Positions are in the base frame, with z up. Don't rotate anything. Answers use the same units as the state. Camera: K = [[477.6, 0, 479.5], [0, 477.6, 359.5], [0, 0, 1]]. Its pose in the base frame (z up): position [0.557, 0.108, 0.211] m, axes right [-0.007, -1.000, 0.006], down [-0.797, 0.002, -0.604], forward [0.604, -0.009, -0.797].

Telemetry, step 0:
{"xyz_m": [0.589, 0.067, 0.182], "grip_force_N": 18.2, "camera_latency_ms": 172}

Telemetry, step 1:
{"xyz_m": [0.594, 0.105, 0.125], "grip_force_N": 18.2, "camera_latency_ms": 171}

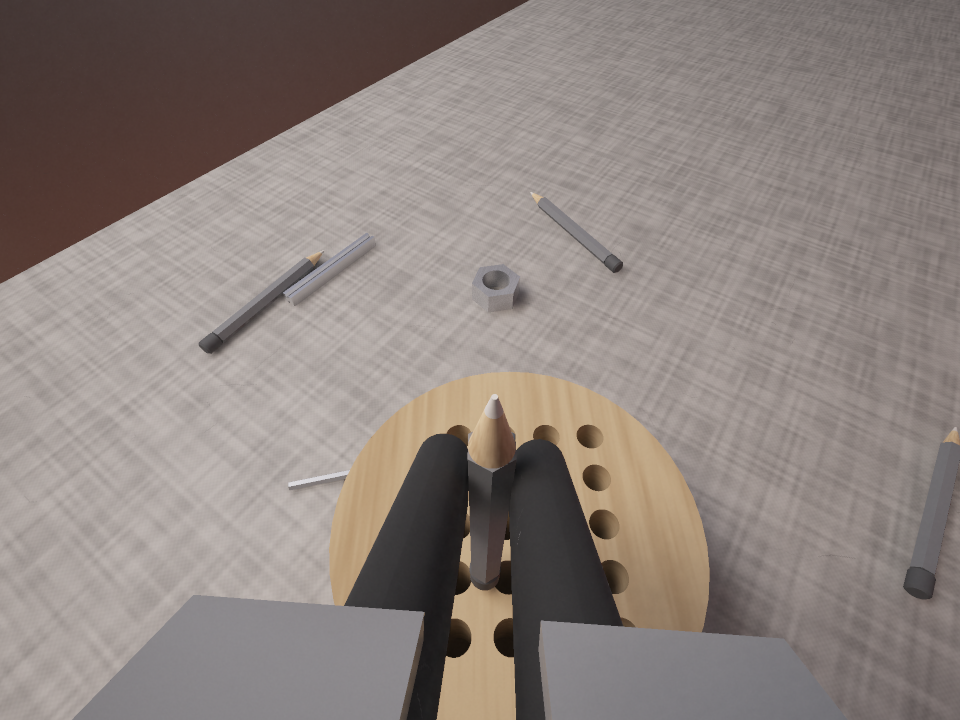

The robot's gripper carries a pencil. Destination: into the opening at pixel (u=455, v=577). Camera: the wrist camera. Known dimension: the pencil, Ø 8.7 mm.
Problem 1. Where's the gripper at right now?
[0.594, 0.105, 0.125]
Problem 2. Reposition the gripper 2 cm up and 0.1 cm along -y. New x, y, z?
[0.594, 0.104, 0.145]
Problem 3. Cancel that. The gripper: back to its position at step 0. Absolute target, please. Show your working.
Now at [0.594, 0.105, 0.125]
Move by [-0.005, -0.038, 0.057]
x: 0.594 - 0.005 = 0.589
y: 0.105 - 0.038 = 0.067
z: 0.125 + 0.057 = 0.182
Answer: [0.589, 0.067, 0.182]
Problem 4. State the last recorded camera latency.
171 ms
